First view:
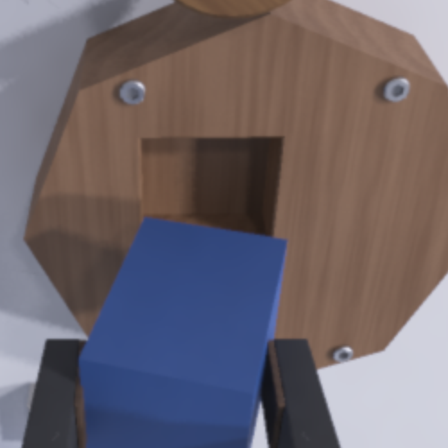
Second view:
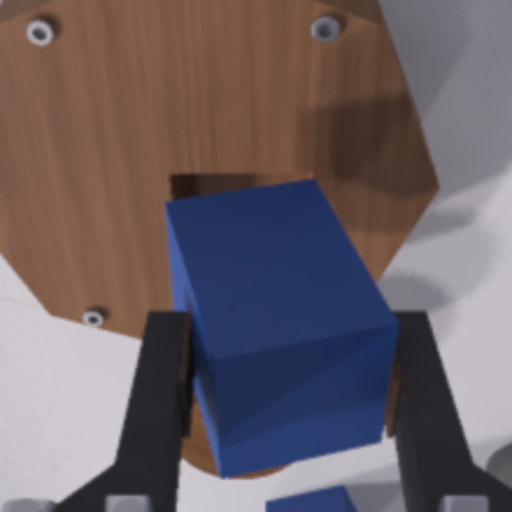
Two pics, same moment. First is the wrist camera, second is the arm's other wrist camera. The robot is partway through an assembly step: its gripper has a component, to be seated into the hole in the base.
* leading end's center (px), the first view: (211, 283)
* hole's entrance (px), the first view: (208, 198)
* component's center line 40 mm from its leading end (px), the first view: (169, 412)
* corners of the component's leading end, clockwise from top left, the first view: (144, 216), (287, 239), (272, 344), (145, 320)
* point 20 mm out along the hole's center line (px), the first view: (214, 247)
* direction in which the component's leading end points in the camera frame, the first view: [0.26, -0.62, 0.74]
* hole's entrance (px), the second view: (242, 229)
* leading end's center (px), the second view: (241, 249)
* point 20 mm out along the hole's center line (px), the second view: (241, 285)
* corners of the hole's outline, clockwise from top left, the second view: (170, 175), (312, 174), (308, 278), (180, 280)
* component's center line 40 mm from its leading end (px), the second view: (296, 383)
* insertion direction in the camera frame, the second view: [0.00, -0.63, 0.78]
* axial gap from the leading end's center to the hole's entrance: 20 mm
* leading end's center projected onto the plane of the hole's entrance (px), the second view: (243, 195)
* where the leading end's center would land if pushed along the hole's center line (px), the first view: (206, 232)
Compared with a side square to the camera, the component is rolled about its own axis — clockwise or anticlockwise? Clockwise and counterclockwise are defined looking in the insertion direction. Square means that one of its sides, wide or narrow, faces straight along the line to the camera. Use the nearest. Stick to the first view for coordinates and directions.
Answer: anticlockwise
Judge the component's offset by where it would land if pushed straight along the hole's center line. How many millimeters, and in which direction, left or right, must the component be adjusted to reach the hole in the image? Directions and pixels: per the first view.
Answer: 1 mm, right
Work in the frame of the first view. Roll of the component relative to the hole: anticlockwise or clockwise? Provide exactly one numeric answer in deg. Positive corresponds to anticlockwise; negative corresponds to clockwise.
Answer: -1
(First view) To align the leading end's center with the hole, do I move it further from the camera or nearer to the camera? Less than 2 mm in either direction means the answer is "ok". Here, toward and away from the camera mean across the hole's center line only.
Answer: nearer
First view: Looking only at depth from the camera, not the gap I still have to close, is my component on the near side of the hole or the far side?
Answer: It's on the far side.
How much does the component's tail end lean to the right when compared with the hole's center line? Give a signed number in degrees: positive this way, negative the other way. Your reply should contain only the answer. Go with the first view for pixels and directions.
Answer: -15
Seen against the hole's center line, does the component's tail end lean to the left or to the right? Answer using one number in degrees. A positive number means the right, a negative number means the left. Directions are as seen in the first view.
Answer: -15
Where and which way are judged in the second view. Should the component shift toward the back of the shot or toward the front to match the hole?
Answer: Toward the back
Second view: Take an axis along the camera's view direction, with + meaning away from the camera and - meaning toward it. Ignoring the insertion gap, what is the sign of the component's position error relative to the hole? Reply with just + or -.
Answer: -
